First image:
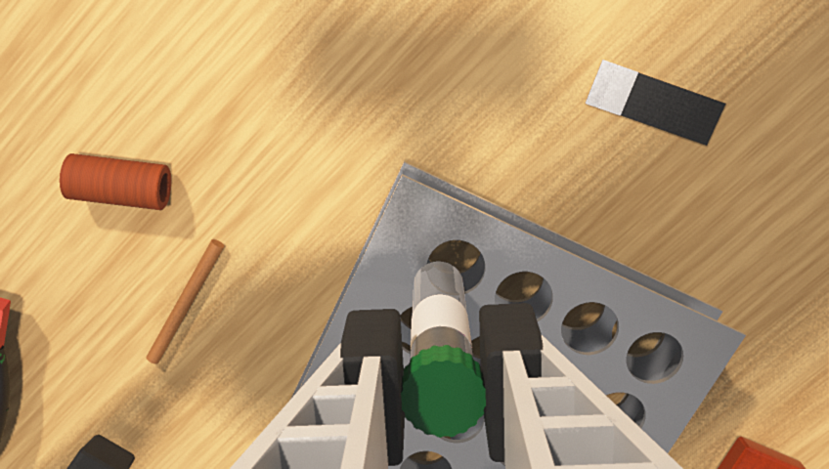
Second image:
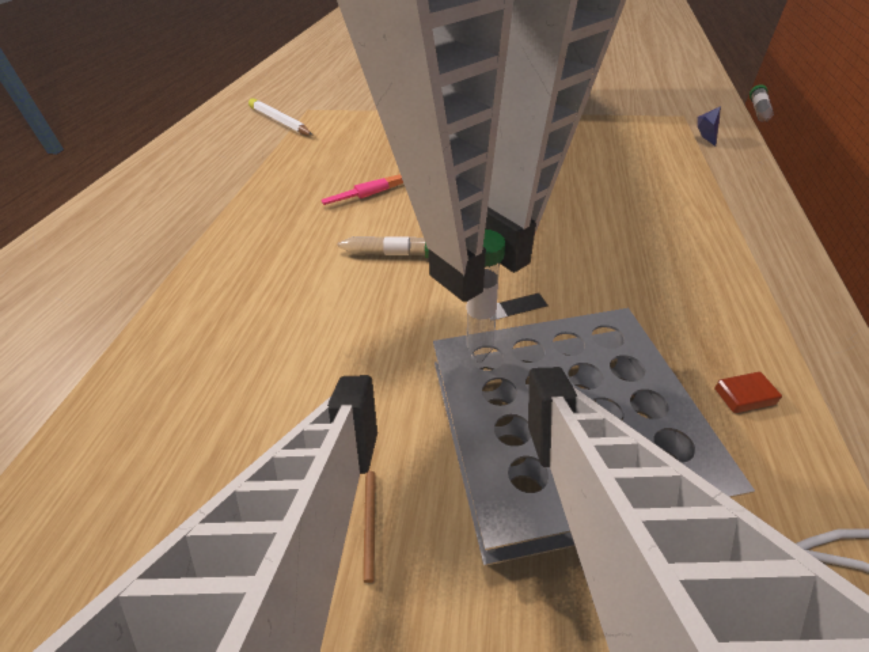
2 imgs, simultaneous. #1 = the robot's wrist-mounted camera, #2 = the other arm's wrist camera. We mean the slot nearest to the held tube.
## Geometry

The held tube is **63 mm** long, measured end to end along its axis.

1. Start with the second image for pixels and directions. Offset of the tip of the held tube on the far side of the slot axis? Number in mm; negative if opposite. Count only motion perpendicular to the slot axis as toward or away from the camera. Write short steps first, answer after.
The second image: tip at (479, 360), slot at (487, 357)
The first image: tip at (437, 269), slot at (455, 267)
Let g be the gap along the axis, d the offset away from the second image's camera, and s the offset to the right in the second image
s ≈ -3.3 mm
In the second image it looks -1.5 mm out along the axis: 0.65 g + 0.76 d + 0.01 s = -1.5
In the first image it looks 0.0 mm out along the axis: 0.34 g - 0.62 d + 0.71 s = 0.0
Solving: g = 1.3 mm, d = -3.1 mm
Answer: -3.1
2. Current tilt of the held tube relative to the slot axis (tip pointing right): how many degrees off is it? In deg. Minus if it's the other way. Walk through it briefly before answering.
Tip at (479, 360)
50 mm back along its center line: (482, 270)
If it were straight, that would be at (482, 270)
The difference has a component of 0.0 px left
At about 2.79 px/mm, that's 0.0 / 2.79 = 0.0 mm
Its rear end leans asin(0.0 / 50) = 0° that way
Answer: 0
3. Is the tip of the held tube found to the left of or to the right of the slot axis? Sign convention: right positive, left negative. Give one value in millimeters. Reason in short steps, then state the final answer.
Tip at (479, 360), slot at (487, 357)
Gap along the axis ≈ 1.3 mm
Pushed straight in, it lands at (479, 362)
Its miss has a component of 7.6 px left
Scale that way ≈ 2.29 px/mm
Offset = 7.6 / 2.29 = 3.3 mm
Answer: -3.3
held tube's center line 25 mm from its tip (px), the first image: (439, 309)
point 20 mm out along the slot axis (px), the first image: (459, 298)
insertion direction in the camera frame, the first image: [0.01, -0.29, 0.96]
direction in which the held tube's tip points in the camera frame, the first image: [0.01, -0.29, 0.96]
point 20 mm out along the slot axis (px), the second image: (489, 325)
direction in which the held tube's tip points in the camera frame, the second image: [0.04, 0.70, 0.72]
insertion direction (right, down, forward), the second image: [0.04, 0.70, 0.72]
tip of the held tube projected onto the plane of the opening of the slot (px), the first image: (437, 267)
